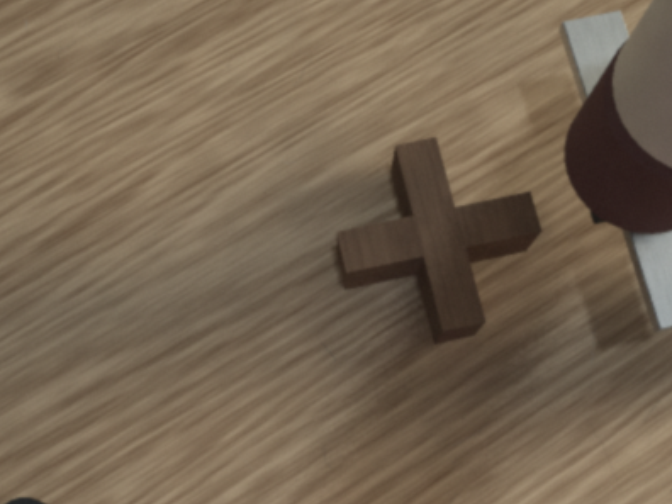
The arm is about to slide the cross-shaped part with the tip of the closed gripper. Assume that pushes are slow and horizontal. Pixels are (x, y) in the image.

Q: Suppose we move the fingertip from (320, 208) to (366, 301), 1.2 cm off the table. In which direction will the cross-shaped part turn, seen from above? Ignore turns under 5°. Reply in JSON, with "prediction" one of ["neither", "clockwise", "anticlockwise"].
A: {"prediction": "anticlockwise"}
